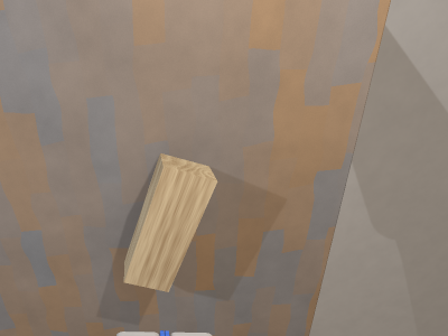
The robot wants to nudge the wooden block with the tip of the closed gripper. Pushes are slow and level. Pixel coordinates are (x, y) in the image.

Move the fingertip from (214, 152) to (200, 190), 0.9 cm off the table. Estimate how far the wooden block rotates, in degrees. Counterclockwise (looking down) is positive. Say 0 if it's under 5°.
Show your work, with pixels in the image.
In the image, it goes mostly down.
The center of mass is at (164, 226). Projected to the push's height, it's at (163, 222).
The push's line passes right of the center of mass.
Pushing down, right of the center of mass, turns it clockwise.
Answer: -6
